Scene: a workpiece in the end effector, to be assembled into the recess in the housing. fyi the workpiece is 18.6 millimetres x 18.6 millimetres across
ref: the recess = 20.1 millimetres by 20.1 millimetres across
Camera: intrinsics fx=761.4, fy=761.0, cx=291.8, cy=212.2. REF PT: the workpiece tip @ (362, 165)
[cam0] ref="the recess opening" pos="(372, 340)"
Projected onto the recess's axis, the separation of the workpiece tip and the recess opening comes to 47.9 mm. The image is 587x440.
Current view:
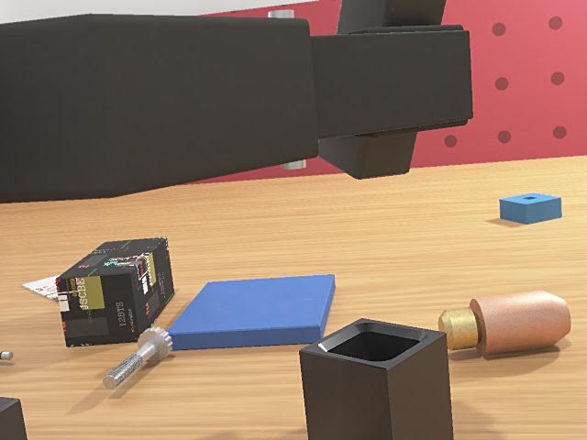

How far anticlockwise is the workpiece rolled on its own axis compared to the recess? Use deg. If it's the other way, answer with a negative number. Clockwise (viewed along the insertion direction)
-14
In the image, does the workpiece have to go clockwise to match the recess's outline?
No.
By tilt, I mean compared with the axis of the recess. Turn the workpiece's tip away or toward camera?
toward
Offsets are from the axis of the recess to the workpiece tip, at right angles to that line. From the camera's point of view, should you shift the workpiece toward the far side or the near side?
The near side
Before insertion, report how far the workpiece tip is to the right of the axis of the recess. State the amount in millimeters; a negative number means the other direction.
1.2
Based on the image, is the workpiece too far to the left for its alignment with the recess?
No
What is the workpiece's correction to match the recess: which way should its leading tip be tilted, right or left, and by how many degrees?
Right, 15 degrees
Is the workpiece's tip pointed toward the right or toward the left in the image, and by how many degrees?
Toward the left, 15°
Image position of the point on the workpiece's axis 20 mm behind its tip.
(376, 90)
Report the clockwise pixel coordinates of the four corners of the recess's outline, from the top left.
(320, 347), (364, 323), (424, 334), (382, 360)
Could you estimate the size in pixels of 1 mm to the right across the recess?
3.7
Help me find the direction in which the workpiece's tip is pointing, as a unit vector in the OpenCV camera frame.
[-0.14, 0.91, 0.39]
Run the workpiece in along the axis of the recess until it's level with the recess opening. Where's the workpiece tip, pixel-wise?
(377, 338)
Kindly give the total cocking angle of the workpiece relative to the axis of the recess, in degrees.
19
